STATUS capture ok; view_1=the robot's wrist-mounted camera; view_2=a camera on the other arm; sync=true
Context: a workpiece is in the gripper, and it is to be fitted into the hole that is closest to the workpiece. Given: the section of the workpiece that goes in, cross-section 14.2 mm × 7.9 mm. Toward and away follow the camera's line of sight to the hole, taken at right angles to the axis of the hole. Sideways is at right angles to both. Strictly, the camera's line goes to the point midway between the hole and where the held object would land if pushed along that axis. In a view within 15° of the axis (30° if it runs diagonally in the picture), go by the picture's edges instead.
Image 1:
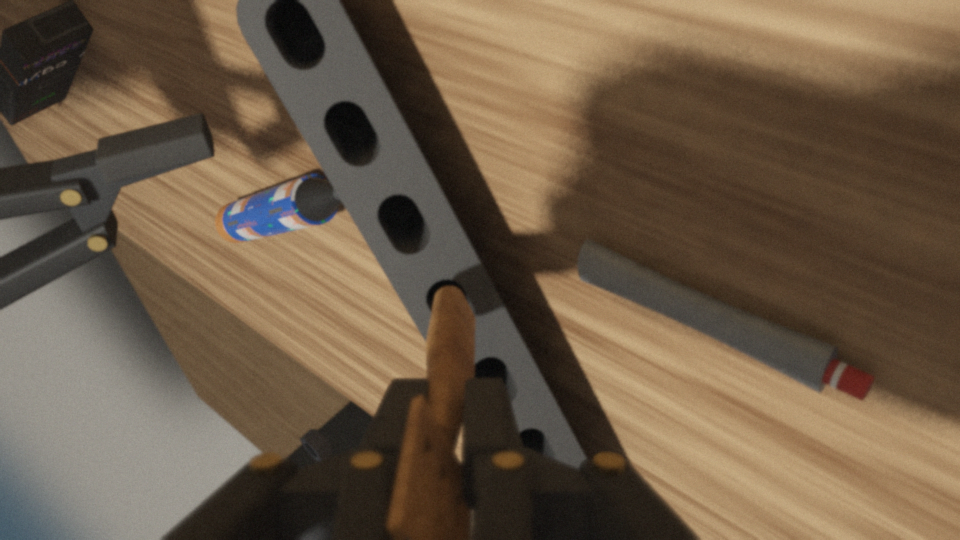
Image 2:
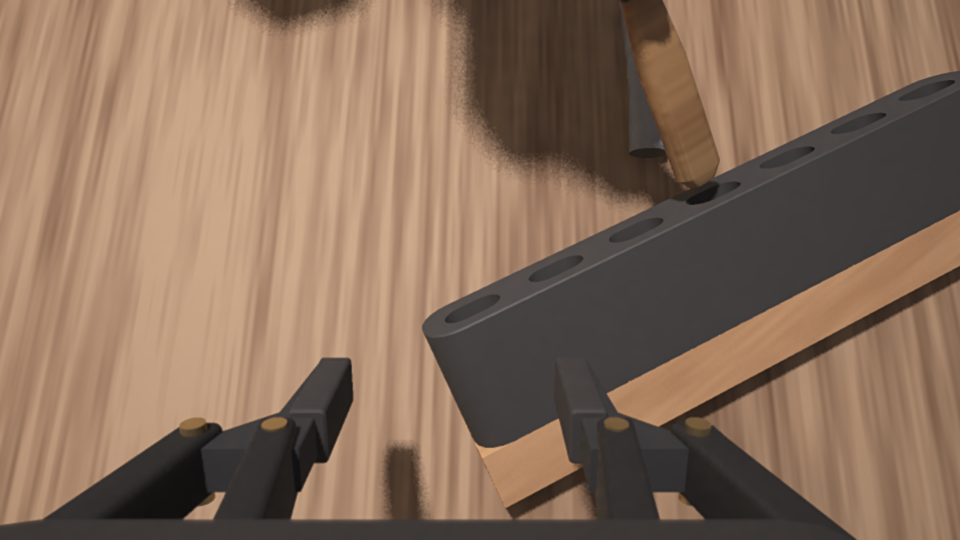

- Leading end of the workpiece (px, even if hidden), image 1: (455, 305)
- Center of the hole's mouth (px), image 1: (451, 307)
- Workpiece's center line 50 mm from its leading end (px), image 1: (448, 381)
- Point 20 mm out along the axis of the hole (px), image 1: (463, 335)
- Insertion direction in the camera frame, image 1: [-0.18, -0.30, 0.94]
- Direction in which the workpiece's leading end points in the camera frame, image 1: [0.00, -0.26, 0.96]
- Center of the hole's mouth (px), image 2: (712, 193)
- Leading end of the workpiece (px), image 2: (701, 180)
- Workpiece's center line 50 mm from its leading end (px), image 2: (647, 20)
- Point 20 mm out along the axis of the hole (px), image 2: (694, 129)
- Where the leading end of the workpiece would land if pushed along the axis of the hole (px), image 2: (705, 194)
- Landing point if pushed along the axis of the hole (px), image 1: (452, 300)
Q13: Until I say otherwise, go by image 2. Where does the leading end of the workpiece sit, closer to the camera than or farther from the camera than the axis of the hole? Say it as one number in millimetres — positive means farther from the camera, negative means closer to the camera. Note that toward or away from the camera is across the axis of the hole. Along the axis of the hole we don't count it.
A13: 0.4
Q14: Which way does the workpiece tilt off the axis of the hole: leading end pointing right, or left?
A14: Right
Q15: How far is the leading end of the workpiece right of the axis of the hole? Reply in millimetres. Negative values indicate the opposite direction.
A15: -2.1
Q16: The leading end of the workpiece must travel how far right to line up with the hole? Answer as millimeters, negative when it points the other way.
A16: 2.1
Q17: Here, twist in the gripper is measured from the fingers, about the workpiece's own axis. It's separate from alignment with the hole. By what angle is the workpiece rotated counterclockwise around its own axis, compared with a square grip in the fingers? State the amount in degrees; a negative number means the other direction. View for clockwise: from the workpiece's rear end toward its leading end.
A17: 27
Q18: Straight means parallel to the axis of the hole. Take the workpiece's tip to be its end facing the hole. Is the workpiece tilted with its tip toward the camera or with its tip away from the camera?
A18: It's tilted 11° with its tip away from the camera.
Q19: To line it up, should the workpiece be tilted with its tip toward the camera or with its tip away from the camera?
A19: Tilt it 11° with its tip toward the camera.
